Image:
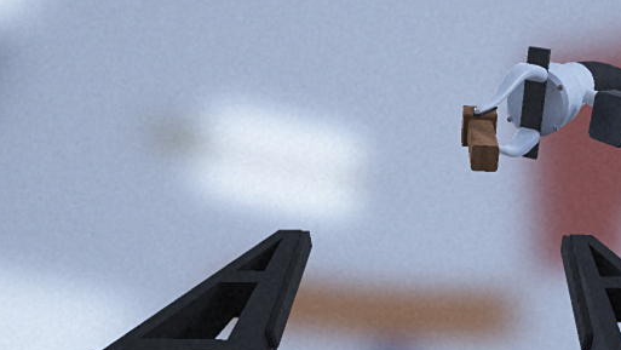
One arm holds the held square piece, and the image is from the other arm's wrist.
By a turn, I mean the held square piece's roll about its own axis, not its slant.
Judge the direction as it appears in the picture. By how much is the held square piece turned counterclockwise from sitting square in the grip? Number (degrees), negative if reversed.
0
